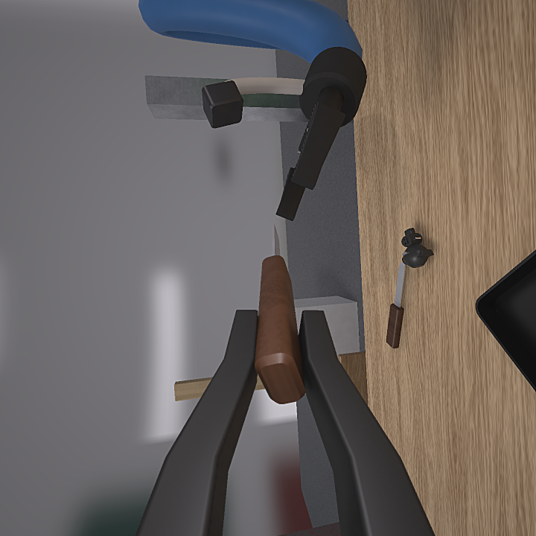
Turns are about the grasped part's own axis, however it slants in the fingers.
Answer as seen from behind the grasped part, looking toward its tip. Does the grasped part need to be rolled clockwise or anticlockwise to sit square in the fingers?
Clockwise

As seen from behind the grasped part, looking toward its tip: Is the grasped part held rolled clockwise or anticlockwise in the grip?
Anticlockwise
